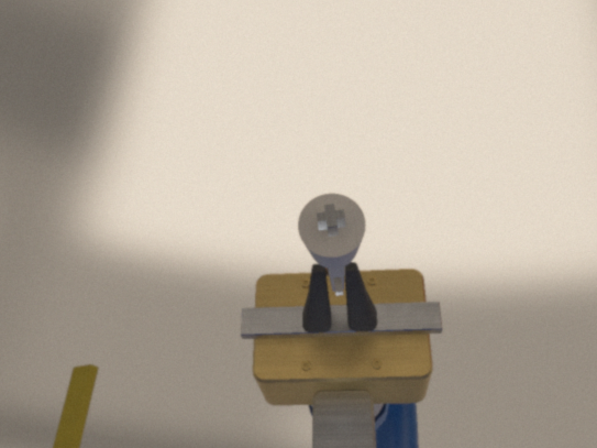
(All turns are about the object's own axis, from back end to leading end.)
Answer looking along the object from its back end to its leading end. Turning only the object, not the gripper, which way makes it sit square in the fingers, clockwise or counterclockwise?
counterclockwise

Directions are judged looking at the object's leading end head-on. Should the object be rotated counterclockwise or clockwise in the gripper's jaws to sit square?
clockwise

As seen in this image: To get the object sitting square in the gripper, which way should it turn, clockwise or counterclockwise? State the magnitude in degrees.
clockwise, 6°
